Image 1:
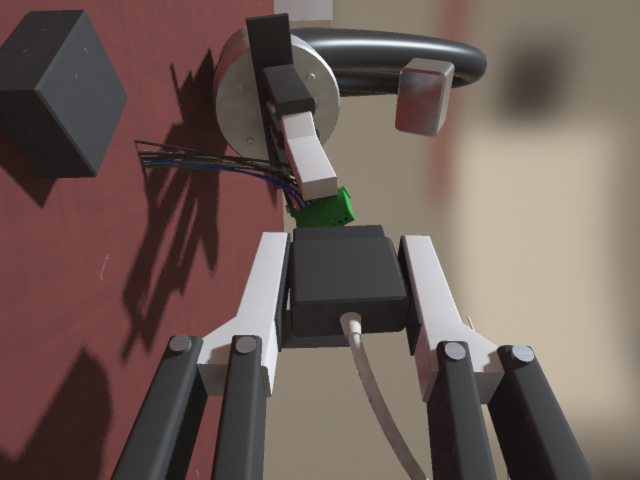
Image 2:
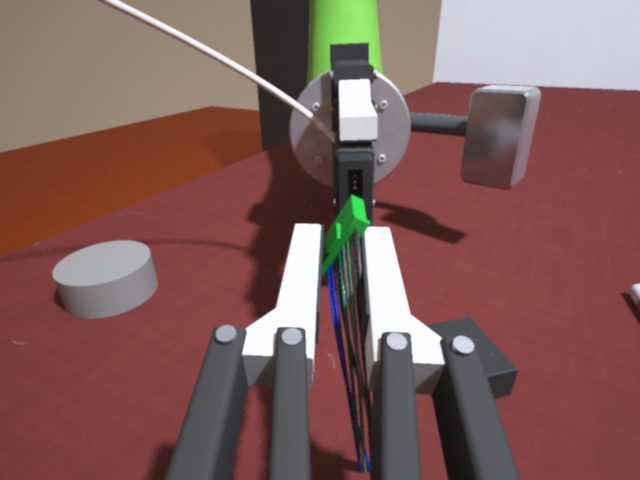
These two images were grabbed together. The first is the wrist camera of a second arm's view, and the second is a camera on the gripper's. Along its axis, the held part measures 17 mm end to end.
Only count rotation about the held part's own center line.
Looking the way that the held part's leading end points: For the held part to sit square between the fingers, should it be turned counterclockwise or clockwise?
Counterclockwise

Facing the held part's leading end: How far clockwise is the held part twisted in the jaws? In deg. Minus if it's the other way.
-26

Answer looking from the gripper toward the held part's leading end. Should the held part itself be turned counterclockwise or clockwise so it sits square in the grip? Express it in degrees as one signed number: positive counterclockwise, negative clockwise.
26
